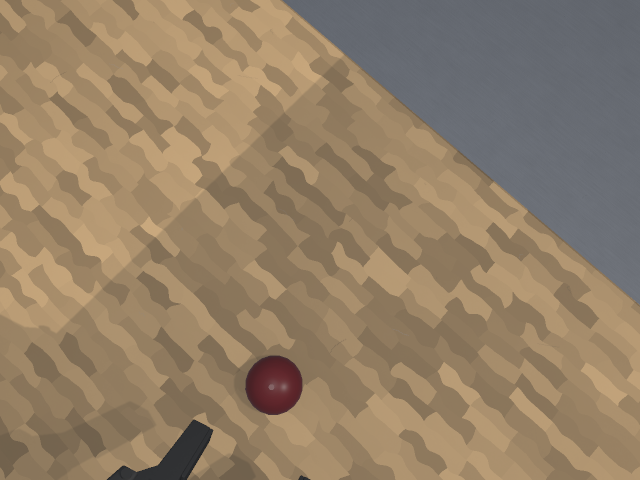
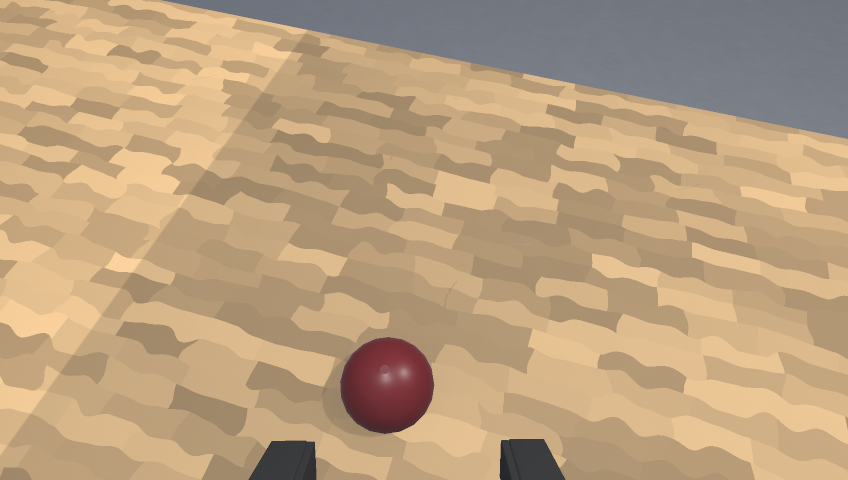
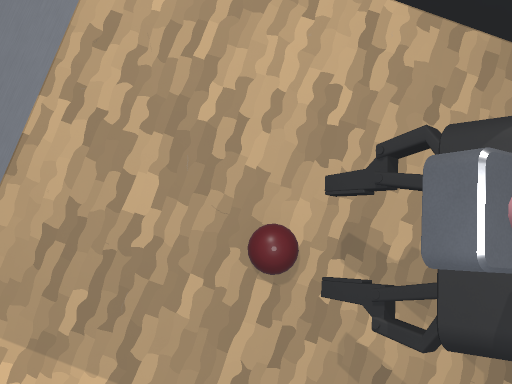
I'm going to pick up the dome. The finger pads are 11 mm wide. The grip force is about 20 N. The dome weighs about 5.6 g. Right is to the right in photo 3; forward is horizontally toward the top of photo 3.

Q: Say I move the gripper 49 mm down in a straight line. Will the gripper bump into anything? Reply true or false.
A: true
